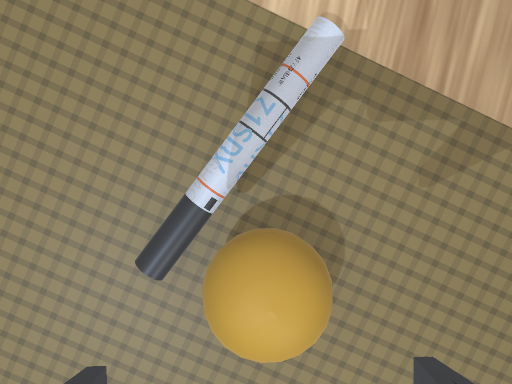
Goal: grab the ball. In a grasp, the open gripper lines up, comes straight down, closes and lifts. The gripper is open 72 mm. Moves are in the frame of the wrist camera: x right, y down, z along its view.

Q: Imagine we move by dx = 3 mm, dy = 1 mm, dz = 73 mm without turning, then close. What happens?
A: It's held firmly, and lifts cleanly.

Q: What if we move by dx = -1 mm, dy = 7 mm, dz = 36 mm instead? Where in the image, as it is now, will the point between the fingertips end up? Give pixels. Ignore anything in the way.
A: (254, 345)

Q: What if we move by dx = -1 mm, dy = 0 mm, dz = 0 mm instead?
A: (257, 377)

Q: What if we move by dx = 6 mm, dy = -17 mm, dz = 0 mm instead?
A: (286, 302)

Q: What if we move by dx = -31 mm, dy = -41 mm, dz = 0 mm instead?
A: (128, 201)
